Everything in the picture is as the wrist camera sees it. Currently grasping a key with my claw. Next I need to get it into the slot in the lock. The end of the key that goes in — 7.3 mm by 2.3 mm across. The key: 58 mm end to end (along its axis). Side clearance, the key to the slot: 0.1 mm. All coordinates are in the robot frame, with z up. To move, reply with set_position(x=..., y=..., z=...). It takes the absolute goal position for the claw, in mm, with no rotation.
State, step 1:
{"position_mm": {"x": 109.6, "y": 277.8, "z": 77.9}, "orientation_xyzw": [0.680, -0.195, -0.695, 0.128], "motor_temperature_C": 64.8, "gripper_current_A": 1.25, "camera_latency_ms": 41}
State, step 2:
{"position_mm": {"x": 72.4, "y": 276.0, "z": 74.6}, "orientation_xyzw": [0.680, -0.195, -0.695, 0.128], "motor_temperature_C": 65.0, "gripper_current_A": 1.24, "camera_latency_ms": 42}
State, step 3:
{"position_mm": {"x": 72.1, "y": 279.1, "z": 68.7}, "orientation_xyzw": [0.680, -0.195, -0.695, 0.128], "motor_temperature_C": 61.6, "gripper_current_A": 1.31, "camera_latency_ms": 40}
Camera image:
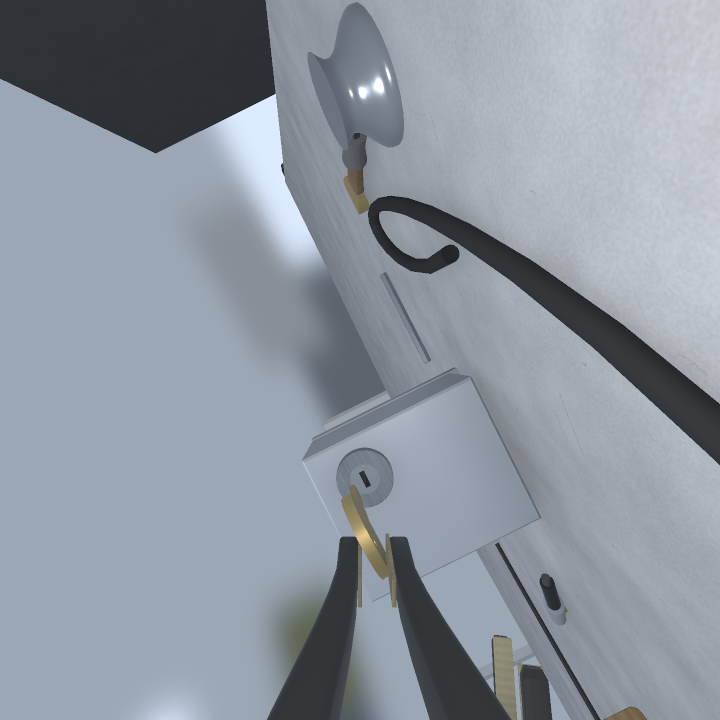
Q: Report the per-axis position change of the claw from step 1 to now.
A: {"x": -37.5, "y": 1.3, "z": -9.2}
